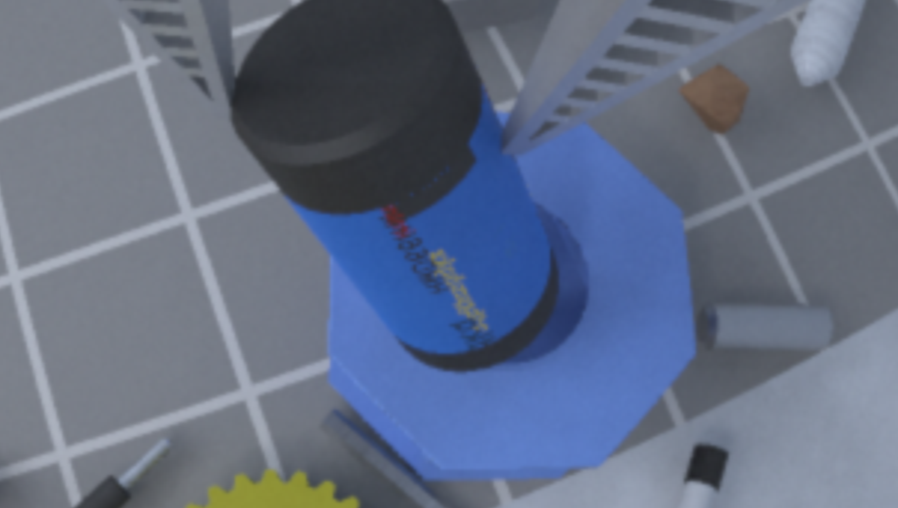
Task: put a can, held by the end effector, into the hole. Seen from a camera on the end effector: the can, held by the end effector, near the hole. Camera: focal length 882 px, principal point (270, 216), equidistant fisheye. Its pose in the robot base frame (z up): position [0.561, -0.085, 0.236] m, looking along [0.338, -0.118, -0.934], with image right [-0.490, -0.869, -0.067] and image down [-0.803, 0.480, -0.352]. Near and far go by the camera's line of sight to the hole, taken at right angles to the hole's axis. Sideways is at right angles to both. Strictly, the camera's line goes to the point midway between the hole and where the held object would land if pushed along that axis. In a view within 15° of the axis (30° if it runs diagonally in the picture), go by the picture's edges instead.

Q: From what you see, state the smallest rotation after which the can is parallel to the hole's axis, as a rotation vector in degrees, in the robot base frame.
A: [13, -25, 0]
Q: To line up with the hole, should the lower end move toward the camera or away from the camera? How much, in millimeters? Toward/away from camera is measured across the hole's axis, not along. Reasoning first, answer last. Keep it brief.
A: Lower end at (474, 294), hole at (506, 276)
Gap along the axis ≈ 12.0 mm
Pushed straight in, it lands at (466, 308)
Its miss has a component of 48.2 px toward the camera
Scale that way ≈ 4.07 px/mm
Offset = 48.2 / 4.07 = 11.8 mm
So: 11.8 mm away
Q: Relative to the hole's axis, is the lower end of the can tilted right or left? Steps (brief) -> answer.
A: Lower end at (474, 294)
50 mm back along its center line: (395, 158)
If it were straight, that would be at (519, 213)
The difference has a component of 138.6 px left
At about 5.83 px/mm, that's 138.6 / 5.83 = 23.8 mm
Its top leans asin(23.8 / 50) = 28° that way, so its lower end points right
So: right
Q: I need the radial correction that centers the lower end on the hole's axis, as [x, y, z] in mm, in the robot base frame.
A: [1.7, -12.4, 0.0]
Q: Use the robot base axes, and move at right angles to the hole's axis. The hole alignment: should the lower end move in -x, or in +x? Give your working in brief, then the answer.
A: Move right ≈ 4.0 mm, along [-0.90, -0.44, 0.00]
Move away from the camera ≈ 11.9 mm, along [0.44, -0.90, 0.00]
x: 4.0 × -0.9 + 11.9 × 0.44 = 1.6 mm
So: +x
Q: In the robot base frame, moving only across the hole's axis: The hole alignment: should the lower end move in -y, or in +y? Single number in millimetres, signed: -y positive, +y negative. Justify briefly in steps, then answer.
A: Move right ≈ 4.0 mm, along [-0.90, -0.44, 0.00]
Move away from the camera ≈ 11.9 mm, along [0.44, -0.90, 0.00]
y: 4.0 × -0.44 + 11.9 × -0.9 = -12.5 mm
So: 12.5
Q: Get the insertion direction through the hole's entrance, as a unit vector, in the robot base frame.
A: [0.00, 0.00, -1.00]
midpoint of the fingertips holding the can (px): (368, 124)
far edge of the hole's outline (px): (546, 206)
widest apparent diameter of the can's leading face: 158 px
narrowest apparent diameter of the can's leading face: 132 px
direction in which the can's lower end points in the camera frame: [0.45, 0.55, 0.70]
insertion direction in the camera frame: [0.07, 0.35, 0.93]
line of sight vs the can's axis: 34°
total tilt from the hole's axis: 28°
